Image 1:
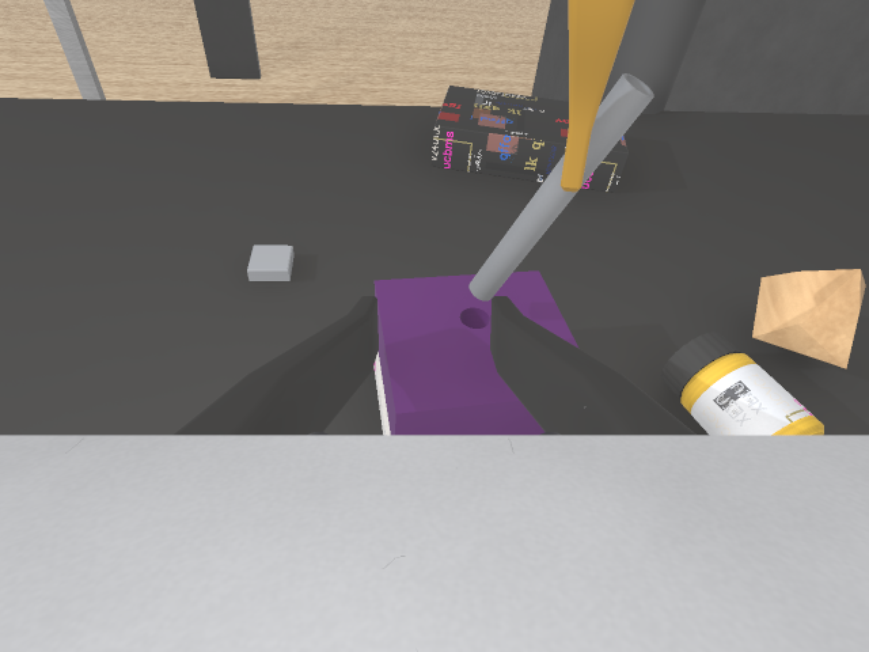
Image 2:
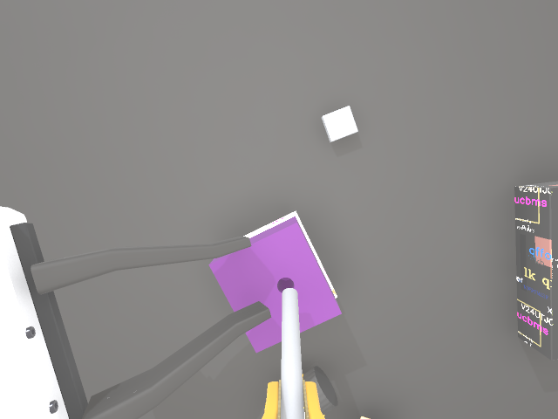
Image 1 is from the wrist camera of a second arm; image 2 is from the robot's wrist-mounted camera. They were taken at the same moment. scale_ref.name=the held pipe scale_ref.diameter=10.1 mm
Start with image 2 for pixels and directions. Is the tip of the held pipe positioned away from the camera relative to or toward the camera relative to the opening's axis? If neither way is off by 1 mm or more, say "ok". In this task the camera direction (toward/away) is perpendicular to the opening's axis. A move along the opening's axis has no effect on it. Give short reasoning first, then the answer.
Image 2: leading end at (289, 293), opening at (285, 285)
Image 1: leading end at (480, 290), opening at (474, 318)
Let g be the gap along the axis, d the offset away from image 2's camera, and s the offset to the right in image 2
s ≈ 2.7 mm
In image 2 it looks 5.0 mm out along the axis: 0.4 g + 0.92 d - 0.02 s = 5.0
In image 1 it looks 10.7 mm out along the axis: 0.73 g - 0.04 d + 0.68 s = 10.7
Solving: g = 12.2 mm, d = 0.2 mm
So: ok
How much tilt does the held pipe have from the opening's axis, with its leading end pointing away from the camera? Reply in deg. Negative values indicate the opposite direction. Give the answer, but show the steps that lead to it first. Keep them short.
If it were straight, the held pipe would be seen about 25° from end-on
It's seen about 46° from end-on
Its rear end leans 46 - 25 = 21° away from the camera, so its leading end points toward the camera
So: -21
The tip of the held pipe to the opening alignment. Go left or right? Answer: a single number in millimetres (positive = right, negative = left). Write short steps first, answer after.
Leading end at (289, 293), opening at (285, 285)
Gap along the axis ≈ 12.1 mm
Pushed straight in, it lands at (289, 285)
Its miss has a component of 3.8 px right
Scale that way ≈ 1.44 px/mm
Offset = 3.8 / 1.44 = 2.6 mm
So: -2.6
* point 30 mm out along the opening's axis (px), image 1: (486, 256)
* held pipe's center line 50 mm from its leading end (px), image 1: (558, 189)
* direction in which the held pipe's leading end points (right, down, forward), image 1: [-0.42, 0.58, 0.70]
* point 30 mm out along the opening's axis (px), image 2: (285, 307)
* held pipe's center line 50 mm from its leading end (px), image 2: (291, 371)
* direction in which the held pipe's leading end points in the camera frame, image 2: [0.00, -0.46, 0.89]
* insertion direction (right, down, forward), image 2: [0.00, -0.11, 0.99]
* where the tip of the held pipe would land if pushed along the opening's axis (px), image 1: (476, 313)
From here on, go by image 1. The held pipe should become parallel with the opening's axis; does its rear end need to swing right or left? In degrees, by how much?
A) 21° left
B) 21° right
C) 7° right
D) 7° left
A
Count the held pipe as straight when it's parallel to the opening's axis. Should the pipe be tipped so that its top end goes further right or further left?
left
